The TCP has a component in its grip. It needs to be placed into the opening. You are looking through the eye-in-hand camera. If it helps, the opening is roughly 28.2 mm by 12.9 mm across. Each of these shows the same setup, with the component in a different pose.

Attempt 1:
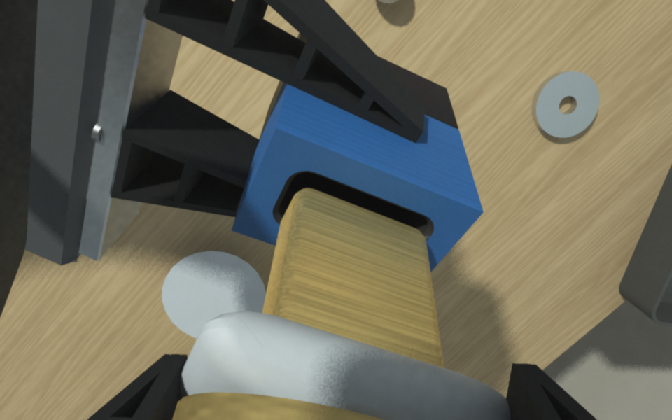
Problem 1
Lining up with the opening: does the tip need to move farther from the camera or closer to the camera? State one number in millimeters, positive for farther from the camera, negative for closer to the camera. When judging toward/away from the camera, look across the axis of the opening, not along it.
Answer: 0.3
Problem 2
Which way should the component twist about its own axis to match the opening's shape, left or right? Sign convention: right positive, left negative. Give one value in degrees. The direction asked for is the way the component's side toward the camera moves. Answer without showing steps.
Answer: 0
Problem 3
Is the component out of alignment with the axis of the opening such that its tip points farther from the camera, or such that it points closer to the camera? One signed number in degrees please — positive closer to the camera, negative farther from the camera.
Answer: 0
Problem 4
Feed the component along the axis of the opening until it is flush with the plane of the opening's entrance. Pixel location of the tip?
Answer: (353, 220)

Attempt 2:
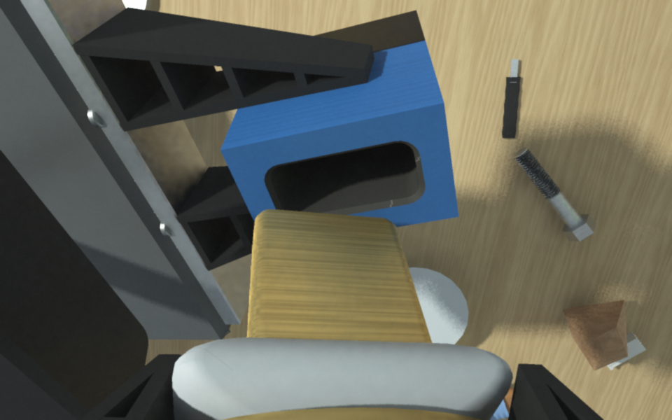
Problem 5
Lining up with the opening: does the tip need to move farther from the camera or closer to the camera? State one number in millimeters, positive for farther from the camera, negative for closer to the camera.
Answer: -6.5
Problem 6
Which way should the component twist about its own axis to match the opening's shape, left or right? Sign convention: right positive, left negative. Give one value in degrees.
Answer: -24
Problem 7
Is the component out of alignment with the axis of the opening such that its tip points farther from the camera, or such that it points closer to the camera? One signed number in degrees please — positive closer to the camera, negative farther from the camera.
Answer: -2
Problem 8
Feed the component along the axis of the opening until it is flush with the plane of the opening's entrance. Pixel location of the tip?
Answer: (325, 209)

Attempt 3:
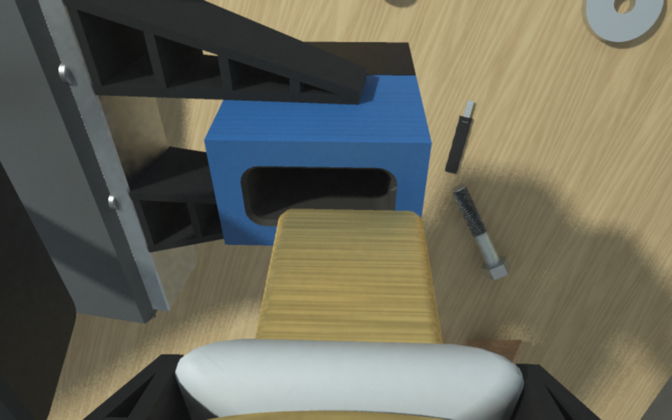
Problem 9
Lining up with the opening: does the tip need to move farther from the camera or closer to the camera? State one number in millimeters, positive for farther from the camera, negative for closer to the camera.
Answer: -2.2
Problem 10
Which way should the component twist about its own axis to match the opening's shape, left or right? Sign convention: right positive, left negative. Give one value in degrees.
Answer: 0
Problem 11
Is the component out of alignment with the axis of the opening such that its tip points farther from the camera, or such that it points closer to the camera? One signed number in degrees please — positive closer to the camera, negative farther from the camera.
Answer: 0
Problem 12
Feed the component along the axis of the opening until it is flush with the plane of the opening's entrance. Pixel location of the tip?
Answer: (350, 209)

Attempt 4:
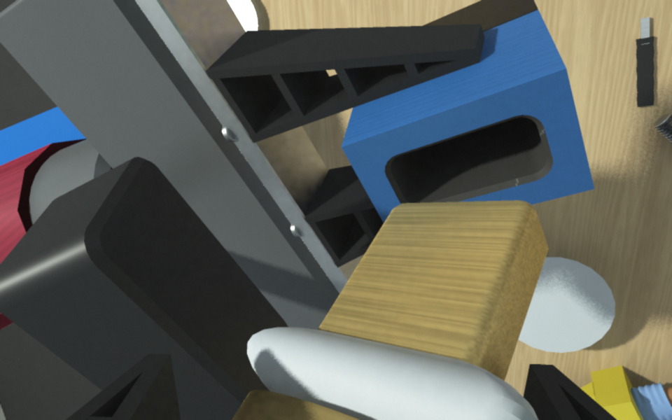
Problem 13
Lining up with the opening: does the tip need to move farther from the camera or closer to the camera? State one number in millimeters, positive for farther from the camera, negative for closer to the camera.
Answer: -2.2
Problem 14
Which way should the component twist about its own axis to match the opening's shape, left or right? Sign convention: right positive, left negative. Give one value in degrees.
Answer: 1
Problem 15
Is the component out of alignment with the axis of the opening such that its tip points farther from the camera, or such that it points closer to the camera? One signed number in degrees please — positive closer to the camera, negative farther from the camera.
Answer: 5
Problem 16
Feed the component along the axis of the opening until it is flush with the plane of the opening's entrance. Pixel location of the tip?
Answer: (463, 177)

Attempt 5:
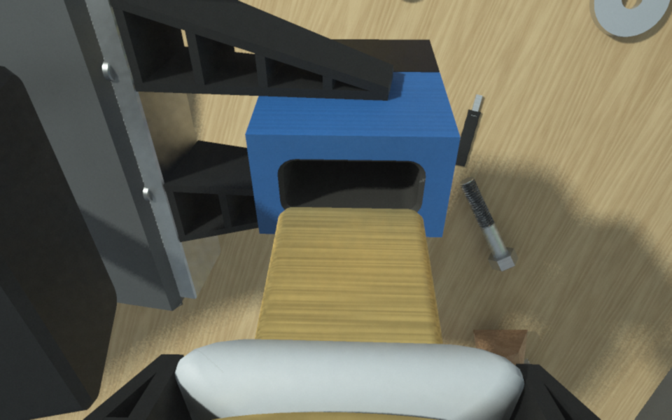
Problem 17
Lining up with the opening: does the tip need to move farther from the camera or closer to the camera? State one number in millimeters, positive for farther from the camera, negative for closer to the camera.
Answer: 0.0
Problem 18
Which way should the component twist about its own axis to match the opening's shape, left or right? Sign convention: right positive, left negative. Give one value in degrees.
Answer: 0
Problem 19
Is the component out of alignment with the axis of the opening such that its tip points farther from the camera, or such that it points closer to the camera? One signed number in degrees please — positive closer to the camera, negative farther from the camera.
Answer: 0
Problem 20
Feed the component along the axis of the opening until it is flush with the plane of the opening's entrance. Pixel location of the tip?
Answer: (351, 189)
